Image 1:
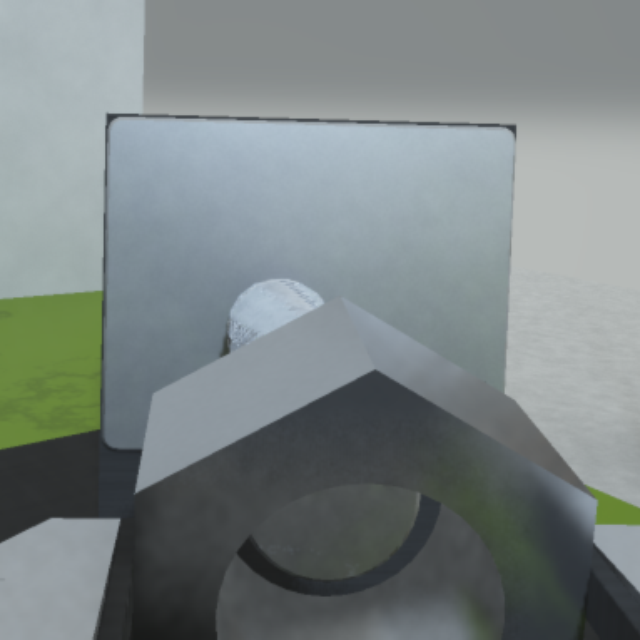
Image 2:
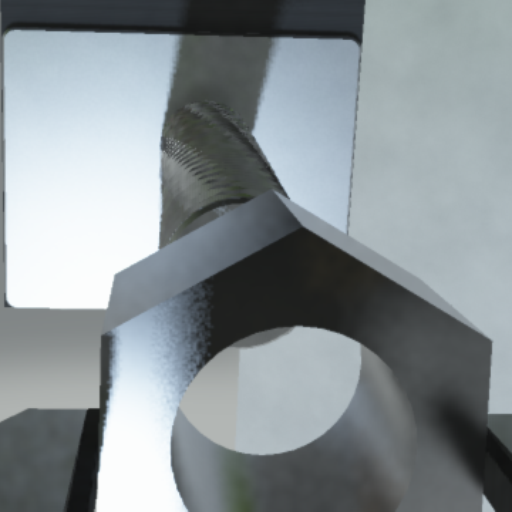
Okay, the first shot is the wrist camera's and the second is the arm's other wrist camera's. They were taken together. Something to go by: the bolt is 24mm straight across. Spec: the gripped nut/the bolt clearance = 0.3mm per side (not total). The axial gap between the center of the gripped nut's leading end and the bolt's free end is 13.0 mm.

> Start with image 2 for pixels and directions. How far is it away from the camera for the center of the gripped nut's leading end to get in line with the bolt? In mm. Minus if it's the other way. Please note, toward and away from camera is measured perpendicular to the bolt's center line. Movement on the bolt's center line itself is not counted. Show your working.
Image 2: leading end at (264, 361), bolt at (241, 276)
Image 1: leading end at (329, 492), bolt at (329, 494)
Let g be the gap along the axis, d the offset away from image 2's camera, and s the offset to the right in image 2
s ≈ 0.0 mm
In image 2 it looks 10.9 mm out along the axis: 0.4 g + 0.92 d = 10.9
In image 1 it looks -0.1 mm out along the axis: 0.42 g - 0.91 d - 0.02 s = -0.1
Solving: g = 13.1 mm, d = 6.2 mm
Answer: -6.2
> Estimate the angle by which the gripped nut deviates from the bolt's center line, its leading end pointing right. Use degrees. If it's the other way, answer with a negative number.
-1
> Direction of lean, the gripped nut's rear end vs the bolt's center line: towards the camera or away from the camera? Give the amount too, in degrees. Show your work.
If it were straight, the gripped nut would be seen about 30° from end-on
It's seen about 24° from end-on
Its rear end leans 30 - 24 = 6° towards the camera, so its leading end points away from the camera
Answer: Towards, 6°
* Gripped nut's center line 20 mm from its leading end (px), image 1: (360, 615)
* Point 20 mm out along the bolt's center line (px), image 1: (355, 579)
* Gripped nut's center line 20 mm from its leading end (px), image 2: (293, 445)
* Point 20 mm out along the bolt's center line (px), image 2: (260, 345)
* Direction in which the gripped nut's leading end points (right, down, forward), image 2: [-0.04, -0.08, 1.00]
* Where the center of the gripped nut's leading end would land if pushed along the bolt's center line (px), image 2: (252, 315)
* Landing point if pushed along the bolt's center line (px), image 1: (316, 447)
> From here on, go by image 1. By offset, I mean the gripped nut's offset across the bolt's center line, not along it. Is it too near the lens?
Yes
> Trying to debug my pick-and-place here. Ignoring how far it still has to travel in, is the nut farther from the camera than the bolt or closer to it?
Closer
